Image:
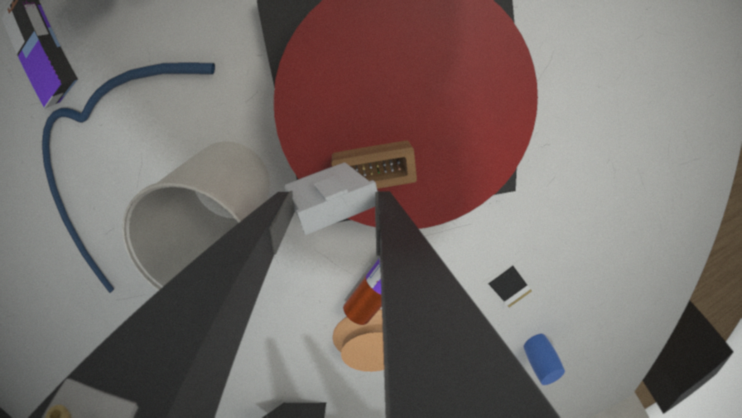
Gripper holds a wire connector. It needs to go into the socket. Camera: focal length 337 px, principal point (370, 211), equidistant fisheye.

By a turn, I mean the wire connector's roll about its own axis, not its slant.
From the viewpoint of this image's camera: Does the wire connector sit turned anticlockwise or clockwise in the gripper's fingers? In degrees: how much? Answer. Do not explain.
anticlockwise, 12°
